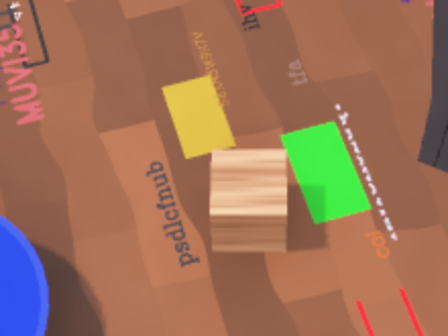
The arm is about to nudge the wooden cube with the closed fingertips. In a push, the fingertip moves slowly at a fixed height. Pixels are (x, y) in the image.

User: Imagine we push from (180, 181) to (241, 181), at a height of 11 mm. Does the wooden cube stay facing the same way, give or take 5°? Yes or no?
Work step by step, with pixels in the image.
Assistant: In the image, it goes mostly right.
The center of mass is at (249, 201). Projected to the push's height, it's at (249, 209).
The push's line passes above the center of mass.
Pushing right, above the center of mass, turns it clockwise.
Answer: No
